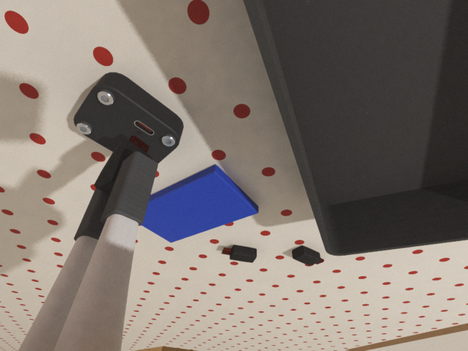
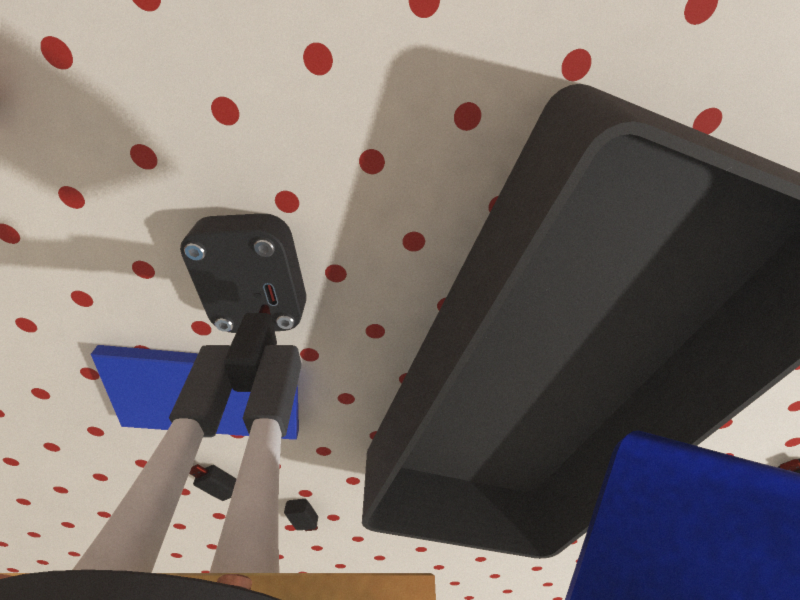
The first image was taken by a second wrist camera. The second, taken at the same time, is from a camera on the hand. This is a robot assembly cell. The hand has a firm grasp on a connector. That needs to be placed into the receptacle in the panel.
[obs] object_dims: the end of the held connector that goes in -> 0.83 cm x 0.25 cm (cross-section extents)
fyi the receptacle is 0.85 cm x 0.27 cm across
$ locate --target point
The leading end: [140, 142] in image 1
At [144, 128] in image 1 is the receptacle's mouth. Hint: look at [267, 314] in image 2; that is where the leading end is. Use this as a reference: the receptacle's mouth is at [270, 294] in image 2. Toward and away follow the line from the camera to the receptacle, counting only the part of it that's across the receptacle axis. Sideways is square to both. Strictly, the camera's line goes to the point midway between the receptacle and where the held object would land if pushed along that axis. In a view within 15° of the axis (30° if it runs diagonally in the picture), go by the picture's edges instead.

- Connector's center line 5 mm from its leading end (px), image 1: [136, 149]
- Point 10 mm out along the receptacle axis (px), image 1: [137, 143]
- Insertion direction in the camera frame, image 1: [0.04, -0.73, 0.68]
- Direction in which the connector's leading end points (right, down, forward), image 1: [0.06, -0.70, 0.71]
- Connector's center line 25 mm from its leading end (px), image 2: [244, 372]
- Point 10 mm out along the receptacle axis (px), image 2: [263, 314]
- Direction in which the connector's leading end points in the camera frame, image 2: [-0.01, -0.57, 0.82]
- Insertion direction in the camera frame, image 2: [0.00, -0.61, 0.80]
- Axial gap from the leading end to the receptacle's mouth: 9 mm
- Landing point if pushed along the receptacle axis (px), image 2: [274, 296]
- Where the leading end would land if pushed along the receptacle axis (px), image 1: [146, 127]

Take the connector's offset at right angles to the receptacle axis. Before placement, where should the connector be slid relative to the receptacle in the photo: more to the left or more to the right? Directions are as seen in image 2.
It should be slid more to the left.

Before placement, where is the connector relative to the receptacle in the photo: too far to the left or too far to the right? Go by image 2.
It's too far to the right.

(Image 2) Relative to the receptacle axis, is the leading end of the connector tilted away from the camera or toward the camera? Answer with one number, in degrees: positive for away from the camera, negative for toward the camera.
2

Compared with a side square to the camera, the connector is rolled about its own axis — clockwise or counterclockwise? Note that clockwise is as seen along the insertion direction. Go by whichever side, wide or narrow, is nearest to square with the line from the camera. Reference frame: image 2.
Counterclockwise
